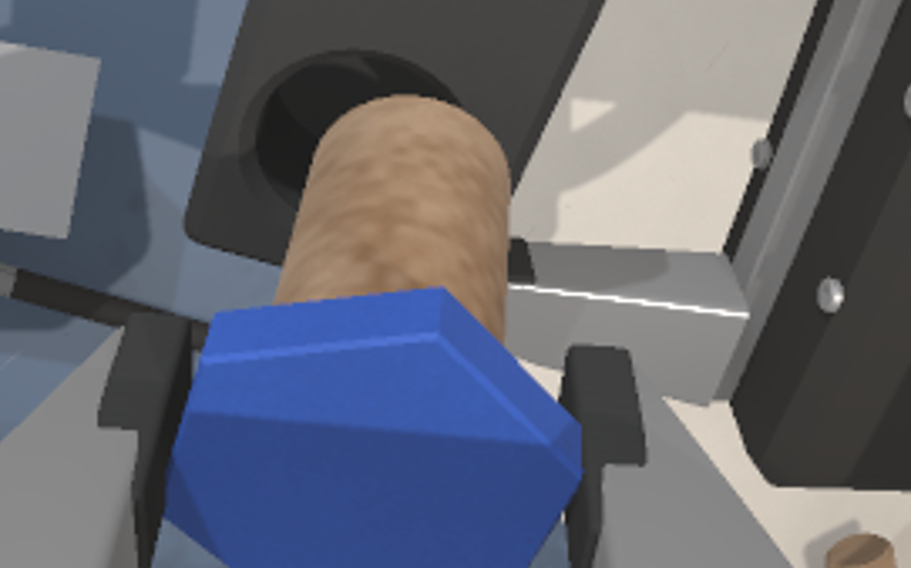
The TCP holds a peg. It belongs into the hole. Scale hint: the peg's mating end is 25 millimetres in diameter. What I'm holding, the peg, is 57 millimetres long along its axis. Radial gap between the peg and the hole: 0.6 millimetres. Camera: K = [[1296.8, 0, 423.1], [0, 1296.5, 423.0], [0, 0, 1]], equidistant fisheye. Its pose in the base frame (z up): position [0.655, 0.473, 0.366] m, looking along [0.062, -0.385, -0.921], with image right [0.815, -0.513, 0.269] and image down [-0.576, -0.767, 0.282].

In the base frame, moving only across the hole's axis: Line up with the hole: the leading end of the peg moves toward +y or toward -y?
+y

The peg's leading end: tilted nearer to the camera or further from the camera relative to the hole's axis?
further

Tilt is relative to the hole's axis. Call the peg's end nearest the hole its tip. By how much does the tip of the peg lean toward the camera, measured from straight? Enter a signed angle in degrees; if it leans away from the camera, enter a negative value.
-2°

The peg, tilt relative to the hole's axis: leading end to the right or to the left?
right

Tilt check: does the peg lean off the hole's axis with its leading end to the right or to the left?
right

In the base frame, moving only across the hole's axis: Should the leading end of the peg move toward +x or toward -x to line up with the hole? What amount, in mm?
4.9 mm -x

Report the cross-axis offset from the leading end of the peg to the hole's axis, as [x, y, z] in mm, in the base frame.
[-4.9, 5.2, -1.2]

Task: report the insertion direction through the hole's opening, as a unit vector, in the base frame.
[0.46, 0.25, -0.85]

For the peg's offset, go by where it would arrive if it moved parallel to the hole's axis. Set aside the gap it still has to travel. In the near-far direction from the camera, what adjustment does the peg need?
Move it nearer the camera.
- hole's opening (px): (356, 154)
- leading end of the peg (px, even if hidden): (411, 175)
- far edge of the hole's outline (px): (350, 237)
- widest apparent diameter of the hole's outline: 207 px
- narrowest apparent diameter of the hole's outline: 173 px
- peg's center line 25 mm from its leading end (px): (393, 292)
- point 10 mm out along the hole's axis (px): (351, 199)
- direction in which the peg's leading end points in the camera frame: [0.07, -0.67, 0.74]
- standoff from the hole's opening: 1.8 mm
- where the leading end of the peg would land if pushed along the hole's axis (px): (412, 168)
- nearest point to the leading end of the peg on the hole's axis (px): (355, 162)
